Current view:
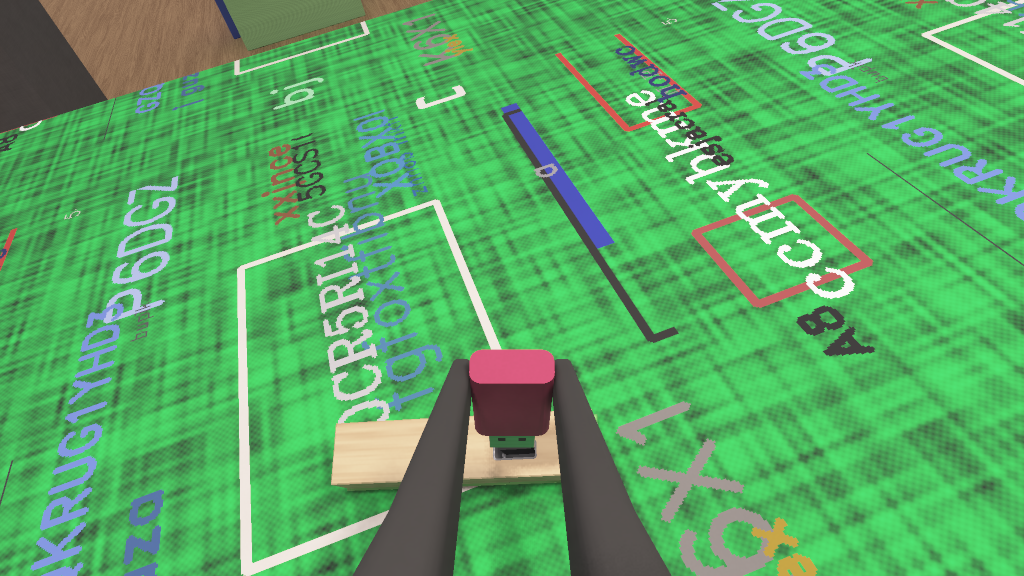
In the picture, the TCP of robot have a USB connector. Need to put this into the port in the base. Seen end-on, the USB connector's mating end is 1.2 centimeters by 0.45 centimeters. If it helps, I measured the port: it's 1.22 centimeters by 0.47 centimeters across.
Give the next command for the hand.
Swing the USB connector's back end 10 deg to the left and 15 deg toward the bottom of the picture, pivoting on its tip. Move the USB connector 3.1 mm to the left and 0.6 mm toward the top of the picture. Then slide it straight in.

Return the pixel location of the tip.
(512, 440)

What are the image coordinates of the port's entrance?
(514, 449)

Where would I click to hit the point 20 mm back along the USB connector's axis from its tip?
(512, 406)

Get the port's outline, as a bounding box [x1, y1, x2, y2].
[494, 440, 535, 458]

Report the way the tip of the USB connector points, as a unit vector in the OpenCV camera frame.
[0.00, 0.60, 0.80]

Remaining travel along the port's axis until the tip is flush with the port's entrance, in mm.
Can't tell exactly when looking along the axis: roughly 10 to 31 mm. A side view would help.

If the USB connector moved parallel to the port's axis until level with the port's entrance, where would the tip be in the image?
(524, 451)
